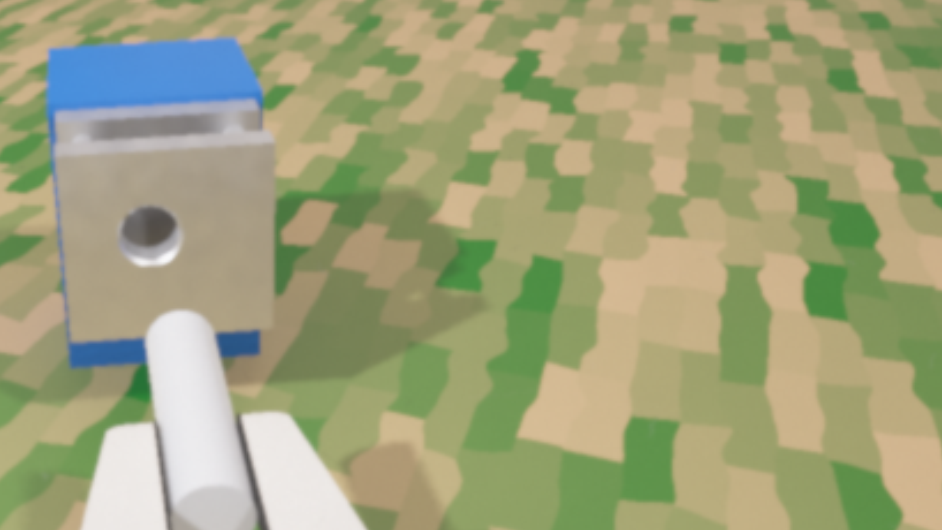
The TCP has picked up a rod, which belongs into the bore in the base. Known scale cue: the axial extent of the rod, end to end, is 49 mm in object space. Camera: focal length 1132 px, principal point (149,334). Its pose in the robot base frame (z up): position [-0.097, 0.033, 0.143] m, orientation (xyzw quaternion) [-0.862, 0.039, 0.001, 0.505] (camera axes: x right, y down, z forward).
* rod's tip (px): (180,341)
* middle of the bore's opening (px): (150,235)
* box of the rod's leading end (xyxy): [146, 311, 214, 370]
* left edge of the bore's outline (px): (121,240)
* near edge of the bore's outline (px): (145,208)
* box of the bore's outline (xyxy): [120, 208, 179, 262]
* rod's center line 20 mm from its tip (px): (192,403)
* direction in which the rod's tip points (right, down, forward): [-0.07, -0.49, 0.87]
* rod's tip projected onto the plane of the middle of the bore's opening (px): (161,236)

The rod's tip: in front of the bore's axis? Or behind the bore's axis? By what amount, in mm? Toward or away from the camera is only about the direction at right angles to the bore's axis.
behind, 0.7 mm

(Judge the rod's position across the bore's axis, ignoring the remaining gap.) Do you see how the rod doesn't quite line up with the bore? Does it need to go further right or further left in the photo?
It needs to go further left.

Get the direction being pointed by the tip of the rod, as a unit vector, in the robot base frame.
[0.00, 1.00, 0.00]

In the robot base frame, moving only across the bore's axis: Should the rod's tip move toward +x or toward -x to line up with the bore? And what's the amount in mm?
-x, 2.3 mm

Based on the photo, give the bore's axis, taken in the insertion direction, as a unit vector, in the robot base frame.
[0.00, 1.00, 0.00]

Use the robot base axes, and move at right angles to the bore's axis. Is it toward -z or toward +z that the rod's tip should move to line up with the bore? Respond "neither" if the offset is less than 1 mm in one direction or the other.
neither
